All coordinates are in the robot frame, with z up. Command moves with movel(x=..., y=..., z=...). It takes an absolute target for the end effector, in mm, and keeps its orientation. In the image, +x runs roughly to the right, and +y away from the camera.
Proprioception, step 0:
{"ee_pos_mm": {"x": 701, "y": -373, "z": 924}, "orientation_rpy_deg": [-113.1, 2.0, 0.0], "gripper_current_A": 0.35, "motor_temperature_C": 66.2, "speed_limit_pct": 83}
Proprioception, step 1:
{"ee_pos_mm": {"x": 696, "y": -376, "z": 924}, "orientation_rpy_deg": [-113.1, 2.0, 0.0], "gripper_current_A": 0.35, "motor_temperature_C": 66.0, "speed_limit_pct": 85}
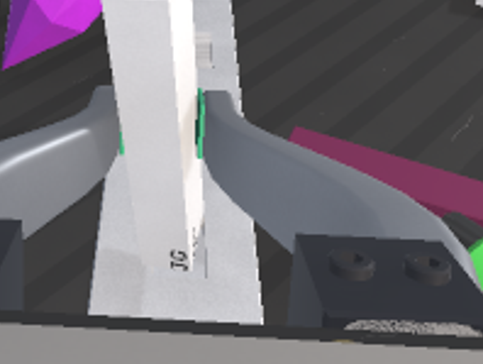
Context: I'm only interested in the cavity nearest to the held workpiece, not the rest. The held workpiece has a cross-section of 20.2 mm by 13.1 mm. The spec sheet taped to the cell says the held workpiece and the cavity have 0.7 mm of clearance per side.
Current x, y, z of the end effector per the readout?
{"x": 696, "y": -376, "z": 924}

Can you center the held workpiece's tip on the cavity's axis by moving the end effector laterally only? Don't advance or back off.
movel(x=698, y=-373, z=924)

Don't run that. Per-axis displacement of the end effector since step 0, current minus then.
{"x": -5, "y": -3, "z": 0}
